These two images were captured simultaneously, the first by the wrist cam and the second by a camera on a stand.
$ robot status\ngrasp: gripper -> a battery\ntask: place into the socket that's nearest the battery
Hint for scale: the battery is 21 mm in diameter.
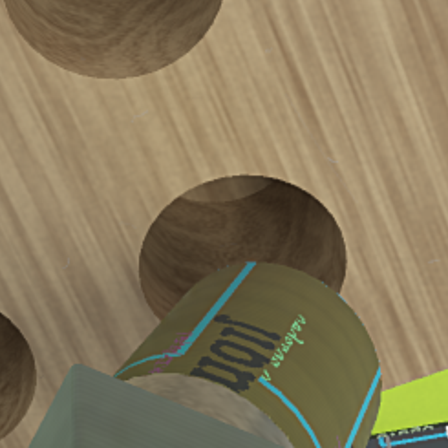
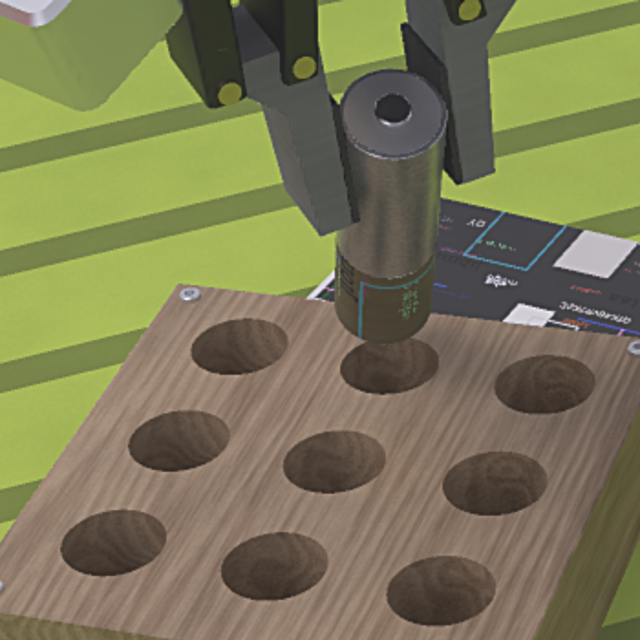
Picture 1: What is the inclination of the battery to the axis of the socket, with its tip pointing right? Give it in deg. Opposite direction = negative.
18
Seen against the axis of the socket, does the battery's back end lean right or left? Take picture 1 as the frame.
left
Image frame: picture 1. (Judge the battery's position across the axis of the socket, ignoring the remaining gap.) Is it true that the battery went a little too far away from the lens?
Yes
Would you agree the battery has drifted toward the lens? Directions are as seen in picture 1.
No
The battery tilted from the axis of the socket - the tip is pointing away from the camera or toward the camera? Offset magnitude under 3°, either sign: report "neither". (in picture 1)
away
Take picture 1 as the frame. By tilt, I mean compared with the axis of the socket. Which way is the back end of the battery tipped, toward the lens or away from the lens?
Toward the lens
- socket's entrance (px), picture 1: x=242, y=266
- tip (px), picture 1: x=270, y=370
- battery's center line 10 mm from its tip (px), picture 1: x=243, y=414
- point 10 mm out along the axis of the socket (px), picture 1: x=254, y=325
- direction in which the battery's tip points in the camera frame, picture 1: [0.36, -0.08, 0.93]
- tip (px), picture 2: x=383, y=302
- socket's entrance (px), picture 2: x=389, y=365
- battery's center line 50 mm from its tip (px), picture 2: x=389, y=171
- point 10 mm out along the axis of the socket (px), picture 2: x=385, y=327
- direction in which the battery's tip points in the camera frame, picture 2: [-0.06, 0.39, 0.92]
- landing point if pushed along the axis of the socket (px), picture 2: x=389, y=360
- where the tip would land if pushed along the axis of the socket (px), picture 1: x=251, y=276
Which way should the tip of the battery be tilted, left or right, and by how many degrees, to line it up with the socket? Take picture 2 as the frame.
Right, 5 degrees
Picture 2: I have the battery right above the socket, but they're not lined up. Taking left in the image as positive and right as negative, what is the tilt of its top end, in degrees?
-5°
